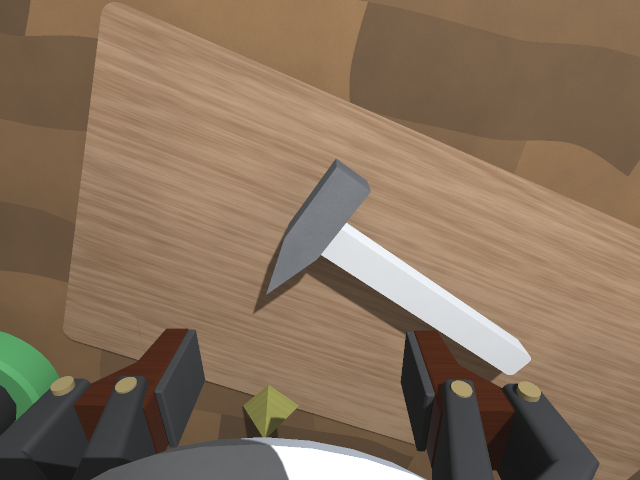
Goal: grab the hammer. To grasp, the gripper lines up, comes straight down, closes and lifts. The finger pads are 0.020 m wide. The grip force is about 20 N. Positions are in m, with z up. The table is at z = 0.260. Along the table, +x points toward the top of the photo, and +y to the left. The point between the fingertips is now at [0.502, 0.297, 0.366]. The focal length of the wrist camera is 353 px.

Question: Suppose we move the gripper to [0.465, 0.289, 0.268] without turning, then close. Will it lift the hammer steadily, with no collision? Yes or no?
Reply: No
